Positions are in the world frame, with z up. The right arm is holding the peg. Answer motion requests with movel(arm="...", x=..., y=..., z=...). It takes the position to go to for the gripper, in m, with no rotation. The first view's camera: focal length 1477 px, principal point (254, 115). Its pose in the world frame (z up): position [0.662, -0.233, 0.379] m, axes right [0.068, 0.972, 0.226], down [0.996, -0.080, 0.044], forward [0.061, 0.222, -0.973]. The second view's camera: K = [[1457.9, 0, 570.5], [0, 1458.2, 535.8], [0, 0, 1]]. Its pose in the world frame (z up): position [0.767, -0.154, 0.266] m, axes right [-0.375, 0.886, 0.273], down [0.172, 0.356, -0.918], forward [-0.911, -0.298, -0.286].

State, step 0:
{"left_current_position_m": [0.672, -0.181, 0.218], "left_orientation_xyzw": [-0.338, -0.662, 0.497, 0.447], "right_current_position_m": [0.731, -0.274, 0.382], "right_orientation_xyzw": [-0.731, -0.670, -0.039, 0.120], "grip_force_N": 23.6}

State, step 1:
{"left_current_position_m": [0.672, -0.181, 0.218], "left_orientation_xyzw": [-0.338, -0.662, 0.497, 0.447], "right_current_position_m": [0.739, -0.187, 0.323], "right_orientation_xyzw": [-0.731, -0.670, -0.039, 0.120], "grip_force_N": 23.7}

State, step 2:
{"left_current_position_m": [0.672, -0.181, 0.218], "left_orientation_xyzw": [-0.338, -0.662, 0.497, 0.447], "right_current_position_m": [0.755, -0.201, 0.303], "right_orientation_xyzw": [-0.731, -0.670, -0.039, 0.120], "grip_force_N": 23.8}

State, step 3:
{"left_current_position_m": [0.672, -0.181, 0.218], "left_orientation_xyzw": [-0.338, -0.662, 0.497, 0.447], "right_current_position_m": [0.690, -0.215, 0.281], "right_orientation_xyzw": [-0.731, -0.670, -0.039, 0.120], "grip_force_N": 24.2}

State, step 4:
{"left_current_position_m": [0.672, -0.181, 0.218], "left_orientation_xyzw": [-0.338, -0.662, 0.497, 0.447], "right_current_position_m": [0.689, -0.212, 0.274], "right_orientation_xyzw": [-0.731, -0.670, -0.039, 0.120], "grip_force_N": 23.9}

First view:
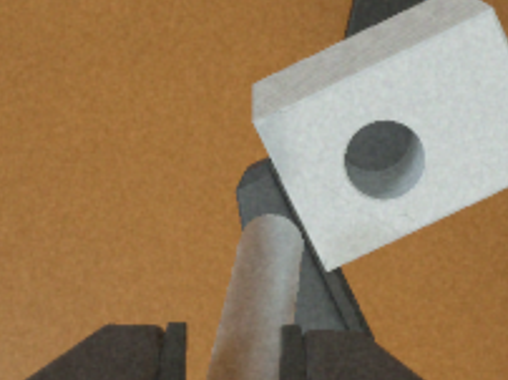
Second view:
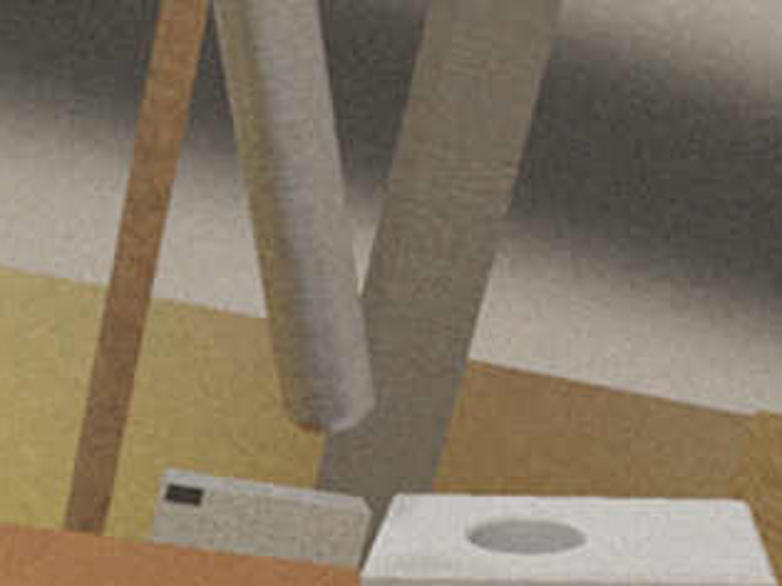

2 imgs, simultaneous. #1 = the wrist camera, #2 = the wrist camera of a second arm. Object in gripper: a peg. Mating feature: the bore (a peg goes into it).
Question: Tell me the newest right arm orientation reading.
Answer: [-0.731, -0.670, -0.039, 0.120]
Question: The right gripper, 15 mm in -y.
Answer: movel(arm="right", x=0.689, y=-0.227, z=0.274)
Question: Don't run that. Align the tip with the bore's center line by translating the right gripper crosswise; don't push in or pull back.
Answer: movel(arm="right", x=0.684, y=-0.200, z=0.277)
